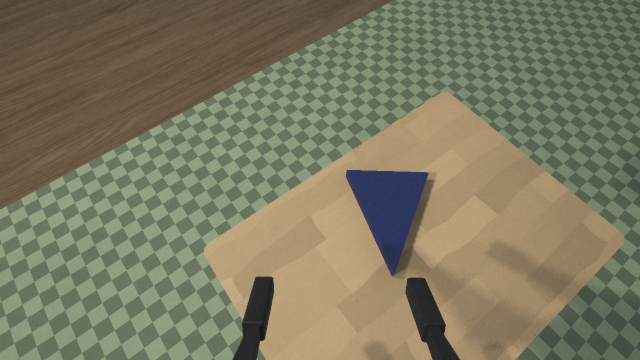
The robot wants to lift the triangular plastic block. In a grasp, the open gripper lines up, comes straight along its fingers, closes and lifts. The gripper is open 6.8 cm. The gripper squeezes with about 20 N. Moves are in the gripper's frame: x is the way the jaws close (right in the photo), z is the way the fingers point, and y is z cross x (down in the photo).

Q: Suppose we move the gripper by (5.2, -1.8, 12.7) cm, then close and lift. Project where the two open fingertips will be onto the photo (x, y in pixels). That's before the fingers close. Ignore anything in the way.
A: (354, 169) and (434, 169)

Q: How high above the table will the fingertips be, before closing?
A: 3.2 cm

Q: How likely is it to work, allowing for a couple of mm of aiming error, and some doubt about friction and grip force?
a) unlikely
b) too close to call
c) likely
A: a
